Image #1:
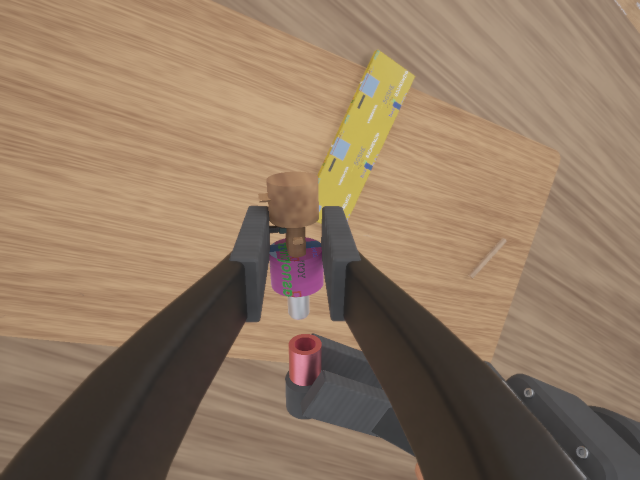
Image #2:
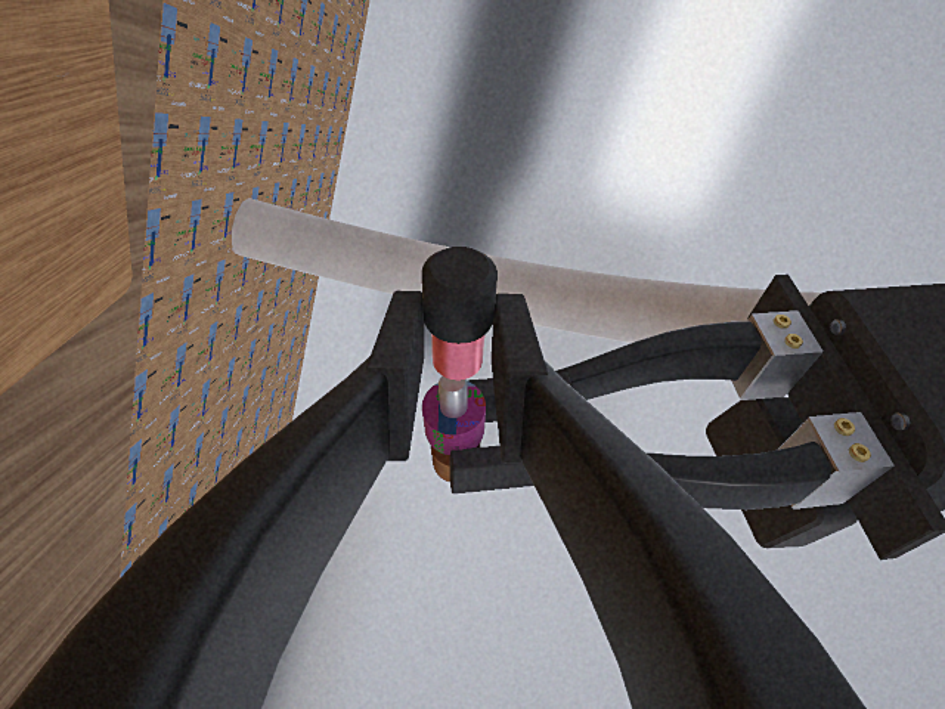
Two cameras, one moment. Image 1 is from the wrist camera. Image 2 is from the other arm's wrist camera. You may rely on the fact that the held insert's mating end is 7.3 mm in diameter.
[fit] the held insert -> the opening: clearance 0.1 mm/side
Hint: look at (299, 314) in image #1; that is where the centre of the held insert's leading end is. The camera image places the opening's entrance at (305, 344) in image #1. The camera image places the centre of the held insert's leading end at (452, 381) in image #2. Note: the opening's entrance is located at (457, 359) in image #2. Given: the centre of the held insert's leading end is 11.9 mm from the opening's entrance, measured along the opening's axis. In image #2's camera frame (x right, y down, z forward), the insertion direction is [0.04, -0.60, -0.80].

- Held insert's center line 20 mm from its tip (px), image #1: (296, 262)
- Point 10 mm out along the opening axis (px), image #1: (305, 320)
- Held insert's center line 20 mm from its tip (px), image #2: (454, 419)
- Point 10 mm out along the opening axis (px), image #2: (457, 383)
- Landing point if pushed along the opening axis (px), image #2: (453, 352)
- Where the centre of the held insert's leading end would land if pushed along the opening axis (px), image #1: (299, 342)
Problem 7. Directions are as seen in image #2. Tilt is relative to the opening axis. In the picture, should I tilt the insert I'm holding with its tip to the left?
No
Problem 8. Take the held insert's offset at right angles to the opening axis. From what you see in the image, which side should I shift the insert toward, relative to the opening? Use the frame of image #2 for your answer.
The right
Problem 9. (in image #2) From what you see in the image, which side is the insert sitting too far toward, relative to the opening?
The left
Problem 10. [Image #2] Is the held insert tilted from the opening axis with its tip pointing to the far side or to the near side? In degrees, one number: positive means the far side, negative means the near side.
-2.1
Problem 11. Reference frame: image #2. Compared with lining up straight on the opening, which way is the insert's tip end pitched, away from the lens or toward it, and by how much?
Toward the lens, 2.1°
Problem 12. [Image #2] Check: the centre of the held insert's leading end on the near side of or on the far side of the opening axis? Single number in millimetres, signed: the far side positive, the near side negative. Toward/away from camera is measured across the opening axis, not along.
+1.9
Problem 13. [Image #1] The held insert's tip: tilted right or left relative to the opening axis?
Right
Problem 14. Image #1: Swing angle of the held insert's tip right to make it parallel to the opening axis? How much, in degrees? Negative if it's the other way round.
-1.8
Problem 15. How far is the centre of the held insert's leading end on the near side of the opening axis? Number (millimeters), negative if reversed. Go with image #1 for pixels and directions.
-0.8
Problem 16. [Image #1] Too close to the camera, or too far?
Too far.
